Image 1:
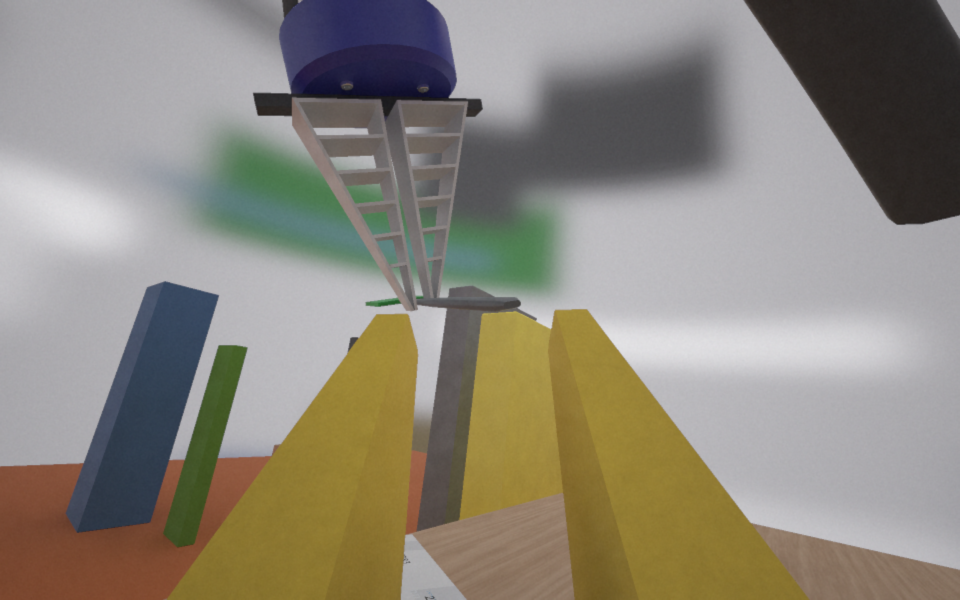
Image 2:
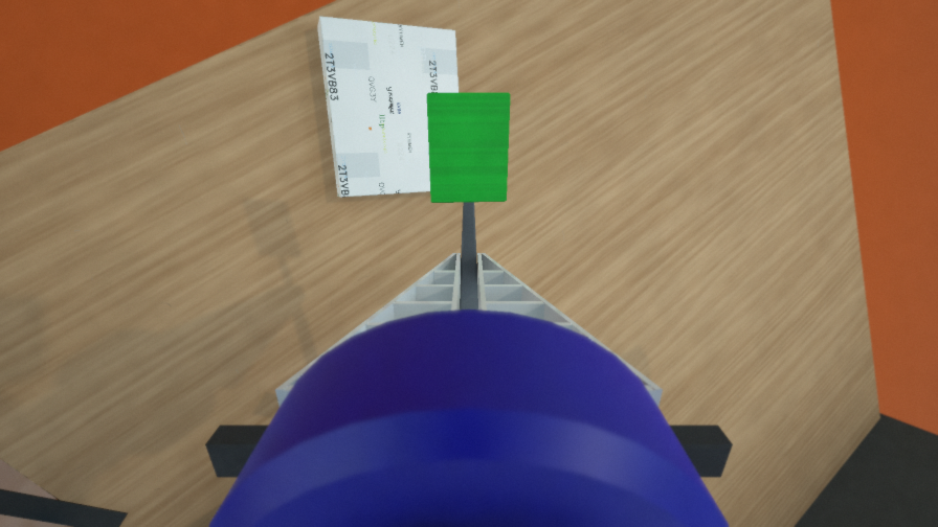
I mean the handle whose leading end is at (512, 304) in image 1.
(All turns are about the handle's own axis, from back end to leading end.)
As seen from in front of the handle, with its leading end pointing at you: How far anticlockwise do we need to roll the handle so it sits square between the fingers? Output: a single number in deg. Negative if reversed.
4
